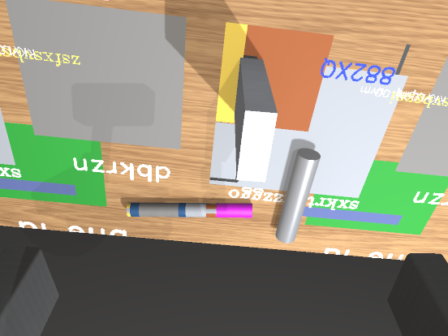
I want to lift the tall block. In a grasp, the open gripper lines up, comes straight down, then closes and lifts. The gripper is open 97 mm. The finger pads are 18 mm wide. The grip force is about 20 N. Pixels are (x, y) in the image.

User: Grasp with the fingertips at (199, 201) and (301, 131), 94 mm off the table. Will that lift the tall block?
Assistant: No
